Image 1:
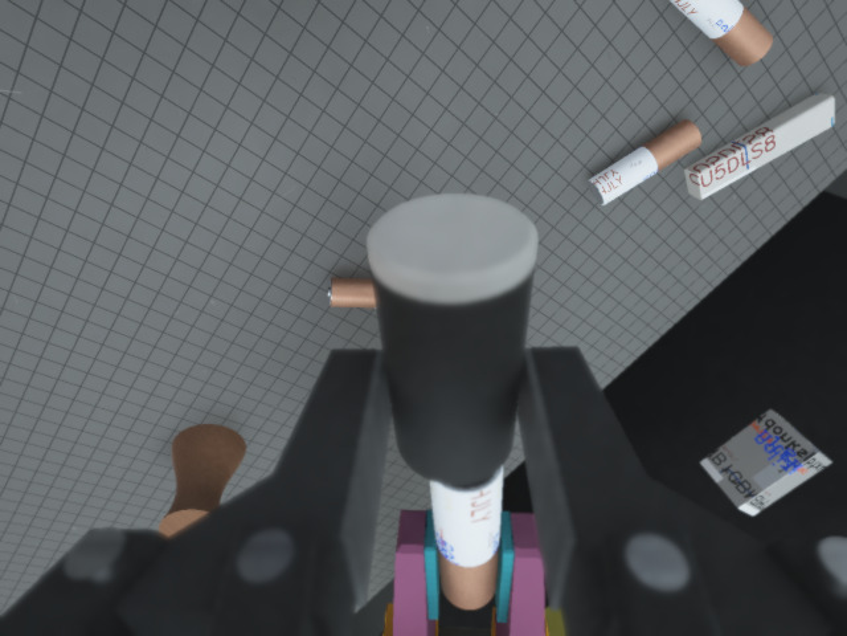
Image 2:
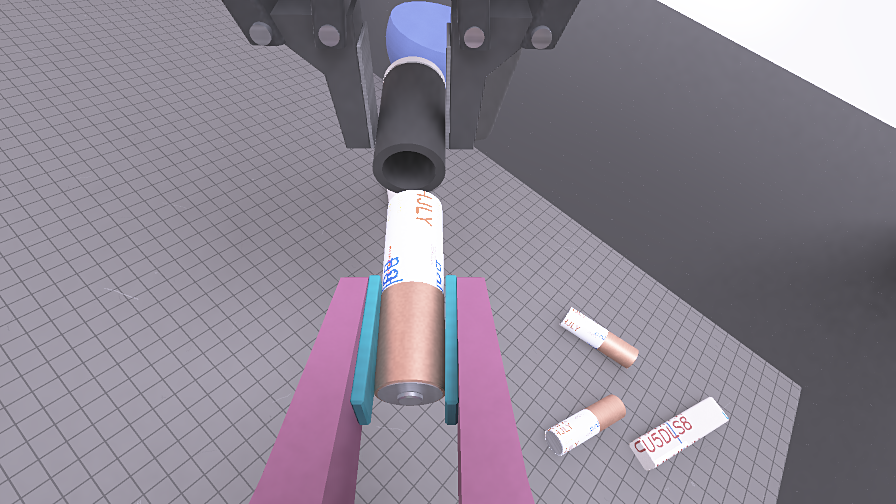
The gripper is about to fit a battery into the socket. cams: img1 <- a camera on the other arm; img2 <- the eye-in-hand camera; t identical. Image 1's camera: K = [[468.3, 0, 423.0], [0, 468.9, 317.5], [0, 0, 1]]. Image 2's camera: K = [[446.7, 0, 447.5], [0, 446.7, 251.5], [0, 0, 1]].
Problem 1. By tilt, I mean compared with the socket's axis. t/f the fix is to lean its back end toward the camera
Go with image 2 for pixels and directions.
false
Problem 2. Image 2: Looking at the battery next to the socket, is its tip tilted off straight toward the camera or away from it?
Its tip is tilted off away from the camera.
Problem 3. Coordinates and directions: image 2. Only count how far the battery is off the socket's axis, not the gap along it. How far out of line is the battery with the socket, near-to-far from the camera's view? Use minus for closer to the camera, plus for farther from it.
+1.9 mm
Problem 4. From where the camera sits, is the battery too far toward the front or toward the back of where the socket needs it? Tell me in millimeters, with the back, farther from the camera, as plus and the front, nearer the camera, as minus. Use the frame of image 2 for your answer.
+1.9 mm
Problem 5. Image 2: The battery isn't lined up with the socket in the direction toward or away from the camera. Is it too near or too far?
Too far
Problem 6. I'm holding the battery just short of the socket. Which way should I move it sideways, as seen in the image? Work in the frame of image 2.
Left.
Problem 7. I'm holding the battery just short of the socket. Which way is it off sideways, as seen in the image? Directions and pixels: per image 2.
Right.
